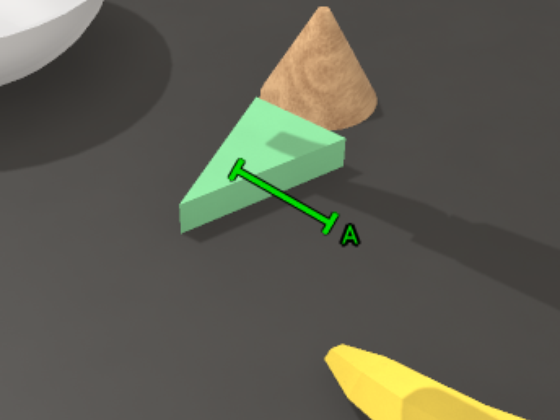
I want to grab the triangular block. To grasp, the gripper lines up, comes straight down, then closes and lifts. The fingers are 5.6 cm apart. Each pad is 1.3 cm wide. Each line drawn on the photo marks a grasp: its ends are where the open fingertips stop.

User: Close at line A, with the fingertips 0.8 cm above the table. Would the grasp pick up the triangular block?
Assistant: No
